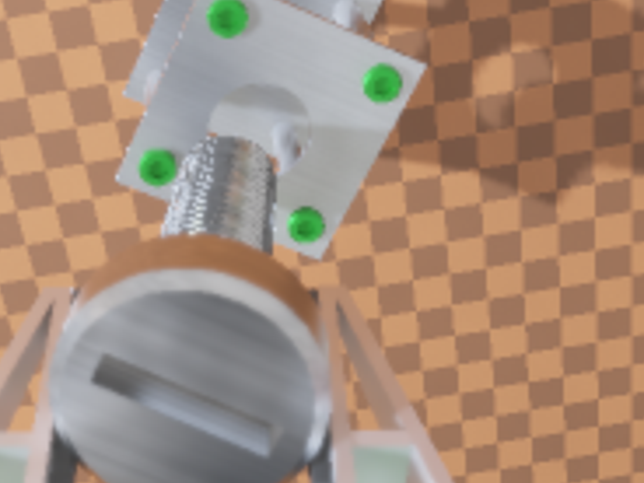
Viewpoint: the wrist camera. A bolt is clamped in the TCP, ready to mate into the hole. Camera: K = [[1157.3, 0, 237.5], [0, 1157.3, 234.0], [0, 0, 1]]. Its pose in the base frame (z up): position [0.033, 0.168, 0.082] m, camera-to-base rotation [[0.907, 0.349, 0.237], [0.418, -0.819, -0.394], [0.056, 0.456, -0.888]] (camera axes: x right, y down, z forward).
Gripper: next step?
Tilt the bolt's tail end 6° to the right and 5° away from the viewer, pivoting on its leading end. Shift the bolt 6.3 mm to the right and 3.7 mm toward the viewer. Then push it straight in.
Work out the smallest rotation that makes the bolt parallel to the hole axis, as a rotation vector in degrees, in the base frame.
[1, 8, 0]
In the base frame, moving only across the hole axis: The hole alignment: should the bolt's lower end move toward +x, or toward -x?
+x
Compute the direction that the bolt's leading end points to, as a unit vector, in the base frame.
[0.13, -0.02, -0.99]
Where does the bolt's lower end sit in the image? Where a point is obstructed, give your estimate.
[228, 179]
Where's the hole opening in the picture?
[259, 132]
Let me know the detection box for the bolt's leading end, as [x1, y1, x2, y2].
[183, 136, 272, 220]
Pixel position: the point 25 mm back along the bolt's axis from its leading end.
[217, 239]
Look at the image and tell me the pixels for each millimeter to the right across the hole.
6.0
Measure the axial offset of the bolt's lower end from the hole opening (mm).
8.4 mm
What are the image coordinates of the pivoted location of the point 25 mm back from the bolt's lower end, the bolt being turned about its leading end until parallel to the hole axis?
[236, 251]
